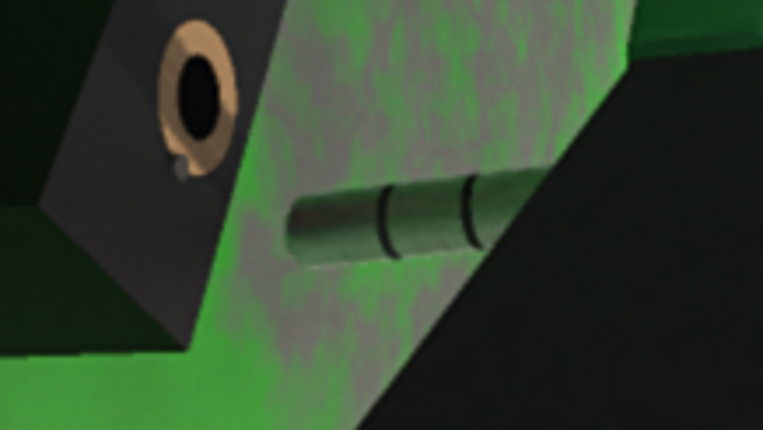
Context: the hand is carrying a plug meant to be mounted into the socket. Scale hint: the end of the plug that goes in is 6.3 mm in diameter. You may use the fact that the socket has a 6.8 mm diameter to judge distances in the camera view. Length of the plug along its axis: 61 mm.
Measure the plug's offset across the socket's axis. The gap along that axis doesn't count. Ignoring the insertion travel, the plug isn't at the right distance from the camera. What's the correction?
Bring it closer to the camera.
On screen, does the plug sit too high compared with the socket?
No
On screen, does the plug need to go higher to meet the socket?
Yes
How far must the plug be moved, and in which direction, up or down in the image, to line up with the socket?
11.3 mm up
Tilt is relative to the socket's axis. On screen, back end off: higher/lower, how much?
Higher, 3.9°
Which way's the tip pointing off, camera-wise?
Away from the camera.
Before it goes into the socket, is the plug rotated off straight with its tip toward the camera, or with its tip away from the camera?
It's rotated with its tip away from the camera.
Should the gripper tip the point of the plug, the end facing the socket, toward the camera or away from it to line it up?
Toward the camera
